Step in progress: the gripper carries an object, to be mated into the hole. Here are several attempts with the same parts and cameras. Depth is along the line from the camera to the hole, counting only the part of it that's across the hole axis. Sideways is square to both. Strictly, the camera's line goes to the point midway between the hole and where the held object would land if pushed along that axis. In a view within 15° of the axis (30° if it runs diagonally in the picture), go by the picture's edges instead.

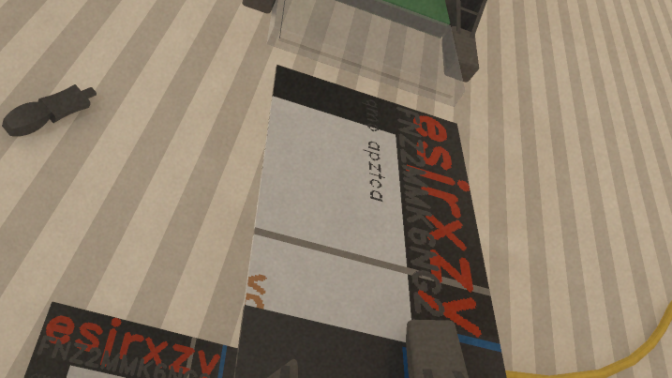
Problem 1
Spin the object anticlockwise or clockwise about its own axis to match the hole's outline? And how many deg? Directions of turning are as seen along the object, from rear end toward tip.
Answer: 0.0°
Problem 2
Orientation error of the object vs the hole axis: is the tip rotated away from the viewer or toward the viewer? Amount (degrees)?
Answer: toward, 0.2°
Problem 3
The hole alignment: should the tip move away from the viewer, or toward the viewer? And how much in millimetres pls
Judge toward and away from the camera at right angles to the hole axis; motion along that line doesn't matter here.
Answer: toward, 0.1 mm
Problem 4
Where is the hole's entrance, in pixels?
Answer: (368, 69)
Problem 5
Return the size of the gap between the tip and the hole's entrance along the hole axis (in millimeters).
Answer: 11.7 mm

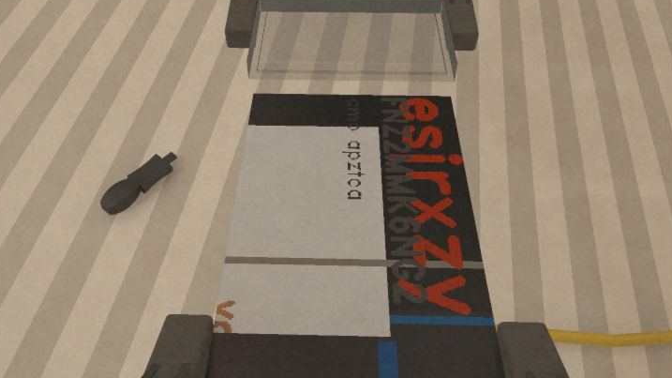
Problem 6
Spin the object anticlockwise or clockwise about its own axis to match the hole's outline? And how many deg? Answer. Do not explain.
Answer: 0.0°
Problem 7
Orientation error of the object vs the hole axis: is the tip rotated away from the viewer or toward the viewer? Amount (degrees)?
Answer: 0.0°
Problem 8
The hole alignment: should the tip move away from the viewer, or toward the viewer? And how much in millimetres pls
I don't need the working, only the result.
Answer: 0.0 mm
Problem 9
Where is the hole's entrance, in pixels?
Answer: (351, 72)
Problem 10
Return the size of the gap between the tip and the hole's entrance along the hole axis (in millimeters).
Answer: 10.2 mm

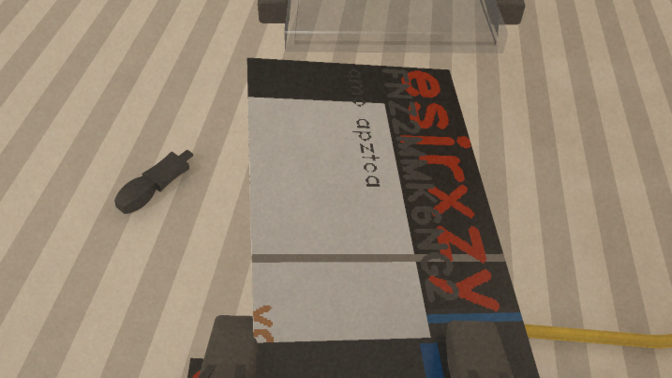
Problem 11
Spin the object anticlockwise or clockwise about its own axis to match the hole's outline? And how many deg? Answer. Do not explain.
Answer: anticlockwise, 10.3°
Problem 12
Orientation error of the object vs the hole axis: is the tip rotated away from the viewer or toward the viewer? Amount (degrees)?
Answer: toward, 12.7°
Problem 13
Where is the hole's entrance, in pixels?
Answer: (395, 43)
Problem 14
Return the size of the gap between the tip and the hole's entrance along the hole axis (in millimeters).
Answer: 9.4 mm

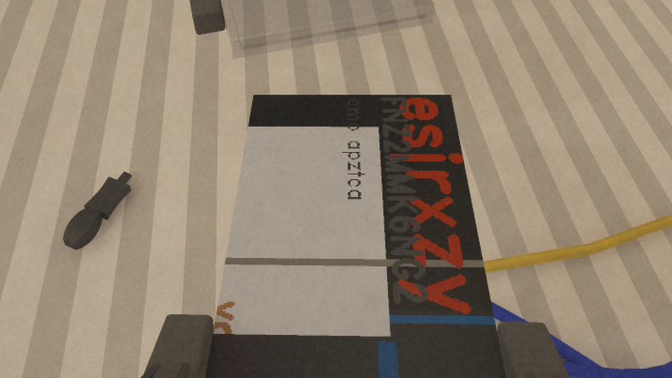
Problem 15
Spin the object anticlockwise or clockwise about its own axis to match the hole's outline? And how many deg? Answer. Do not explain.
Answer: anticlockwise, 1.2°
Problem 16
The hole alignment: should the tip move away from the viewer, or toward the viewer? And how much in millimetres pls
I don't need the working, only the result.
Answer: toward, 8.7 mm
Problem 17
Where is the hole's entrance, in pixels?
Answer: (335, 31)
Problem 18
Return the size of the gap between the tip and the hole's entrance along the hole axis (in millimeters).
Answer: 17.7 mm

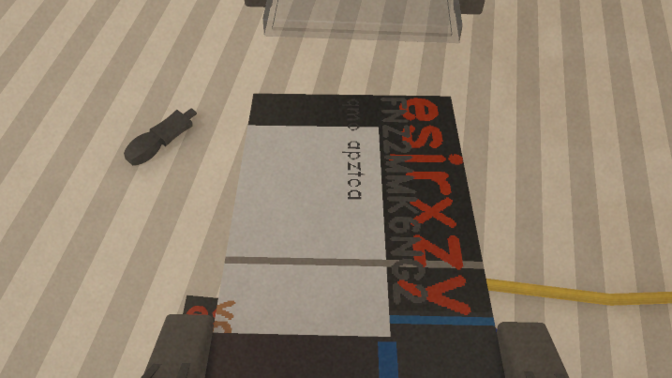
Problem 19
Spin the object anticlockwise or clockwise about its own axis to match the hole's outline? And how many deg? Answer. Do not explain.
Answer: 0.0°
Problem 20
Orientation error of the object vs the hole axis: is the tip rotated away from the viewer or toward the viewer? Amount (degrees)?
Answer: away, 2.9°
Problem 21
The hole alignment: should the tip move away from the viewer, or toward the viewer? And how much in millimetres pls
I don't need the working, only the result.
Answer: toward, 1.6 mm
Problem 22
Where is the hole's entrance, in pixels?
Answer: (361, 31)
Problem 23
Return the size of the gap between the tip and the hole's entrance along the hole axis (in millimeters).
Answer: 26.6 mm

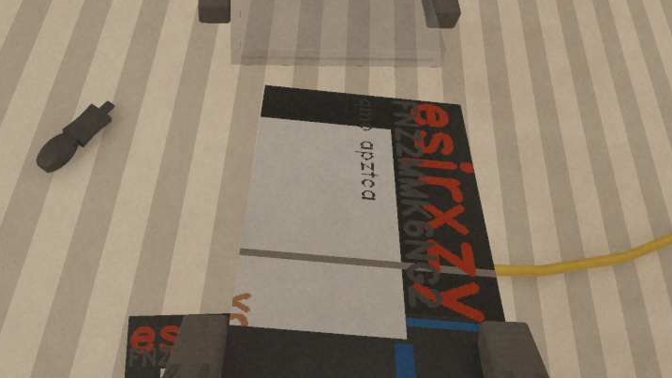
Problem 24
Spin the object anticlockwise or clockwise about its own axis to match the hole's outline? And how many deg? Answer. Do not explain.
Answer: clockwise, 0.3°
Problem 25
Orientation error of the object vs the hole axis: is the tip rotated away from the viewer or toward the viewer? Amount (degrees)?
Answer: away, 11.1°
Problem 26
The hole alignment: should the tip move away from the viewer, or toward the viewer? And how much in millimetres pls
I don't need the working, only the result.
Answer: toward, 6.0 mm
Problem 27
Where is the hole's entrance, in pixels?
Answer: (339, 58)
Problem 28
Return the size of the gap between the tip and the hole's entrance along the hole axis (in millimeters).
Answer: 9.3 mm

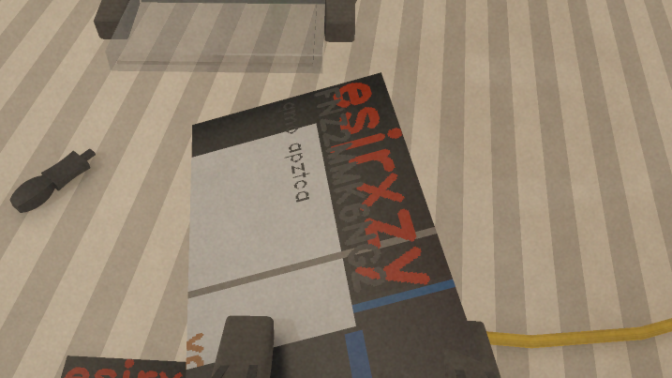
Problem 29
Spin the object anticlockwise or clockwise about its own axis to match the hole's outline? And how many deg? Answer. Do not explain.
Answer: clockwise, 13.3°
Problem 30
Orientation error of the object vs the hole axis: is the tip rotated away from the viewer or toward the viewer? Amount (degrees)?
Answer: away, 2.9°
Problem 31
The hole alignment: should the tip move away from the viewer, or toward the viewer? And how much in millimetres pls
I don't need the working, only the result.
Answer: toward, 2.5 mm
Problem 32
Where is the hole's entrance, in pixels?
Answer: (214, 63)
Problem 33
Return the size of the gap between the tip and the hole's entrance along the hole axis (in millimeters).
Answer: 6.7 mm

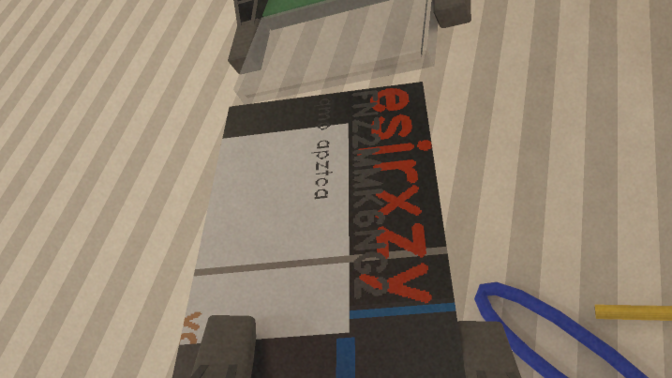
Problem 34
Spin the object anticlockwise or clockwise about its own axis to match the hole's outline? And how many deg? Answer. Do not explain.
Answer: anticlockwise, 13.0°
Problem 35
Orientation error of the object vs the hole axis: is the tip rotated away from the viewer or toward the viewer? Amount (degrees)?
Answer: away, 6.4°
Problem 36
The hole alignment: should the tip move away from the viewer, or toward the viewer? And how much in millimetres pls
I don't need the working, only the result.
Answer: 0.0 mm
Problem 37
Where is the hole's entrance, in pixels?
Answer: (327, 79)
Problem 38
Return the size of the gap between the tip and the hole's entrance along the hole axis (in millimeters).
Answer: 6.2 mm
